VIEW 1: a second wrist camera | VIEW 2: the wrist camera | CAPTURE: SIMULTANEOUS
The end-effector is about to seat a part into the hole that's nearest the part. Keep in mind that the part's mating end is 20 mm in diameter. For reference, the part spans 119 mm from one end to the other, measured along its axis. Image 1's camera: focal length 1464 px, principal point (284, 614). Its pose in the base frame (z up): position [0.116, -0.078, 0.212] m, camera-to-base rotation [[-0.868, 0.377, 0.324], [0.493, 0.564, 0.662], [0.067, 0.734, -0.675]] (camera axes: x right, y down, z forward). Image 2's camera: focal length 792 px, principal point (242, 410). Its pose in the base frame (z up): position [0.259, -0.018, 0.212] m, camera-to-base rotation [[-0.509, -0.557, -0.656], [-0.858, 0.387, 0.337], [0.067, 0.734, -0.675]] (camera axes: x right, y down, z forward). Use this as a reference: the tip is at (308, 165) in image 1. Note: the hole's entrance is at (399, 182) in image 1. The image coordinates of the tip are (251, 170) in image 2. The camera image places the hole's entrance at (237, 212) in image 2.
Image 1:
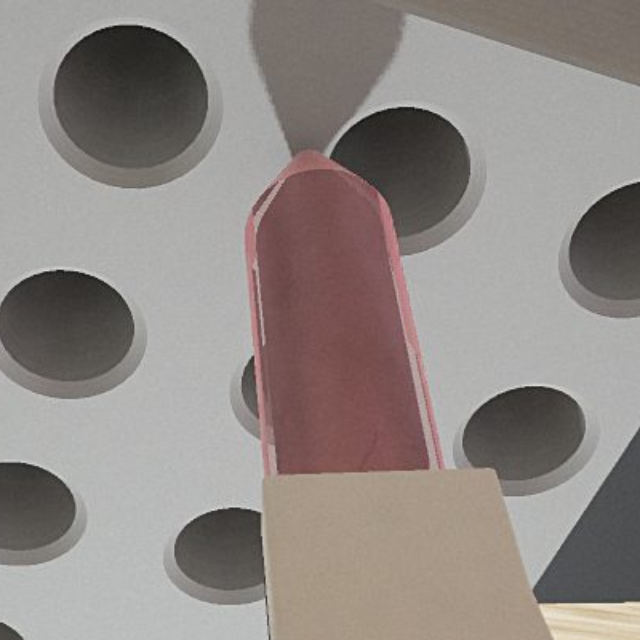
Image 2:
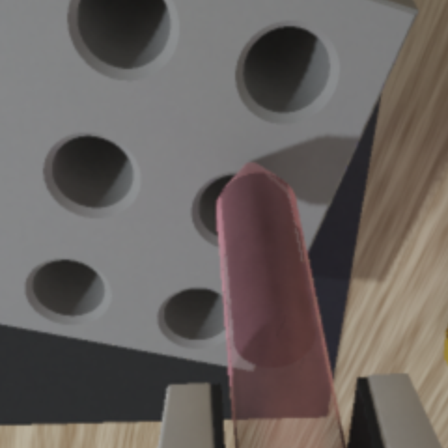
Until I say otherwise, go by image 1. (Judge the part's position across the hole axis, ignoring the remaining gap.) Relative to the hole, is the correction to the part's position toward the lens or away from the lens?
Away from the lens
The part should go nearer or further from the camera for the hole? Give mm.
Further, 6.5 mm.
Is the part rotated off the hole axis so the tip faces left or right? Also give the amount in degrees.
0°
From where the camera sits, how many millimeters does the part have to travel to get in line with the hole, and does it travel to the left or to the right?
12.3 mm, to the right
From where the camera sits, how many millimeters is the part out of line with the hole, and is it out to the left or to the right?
12.3 mm, to the left
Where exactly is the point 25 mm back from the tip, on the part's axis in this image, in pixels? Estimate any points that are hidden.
(323, 266)
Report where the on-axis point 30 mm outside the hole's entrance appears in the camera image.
(427, 304)
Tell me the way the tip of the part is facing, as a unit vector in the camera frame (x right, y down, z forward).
[-0.07, -0.73, 0.68]
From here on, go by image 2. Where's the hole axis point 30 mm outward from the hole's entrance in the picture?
(244, 280)
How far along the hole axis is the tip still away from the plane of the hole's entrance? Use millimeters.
1.3 mm
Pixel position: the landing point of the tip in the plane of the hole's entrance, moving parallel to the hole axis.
(250, 167)
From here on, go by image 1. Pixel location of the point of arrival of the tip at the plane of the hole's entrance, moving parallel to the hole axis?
(307, 160)
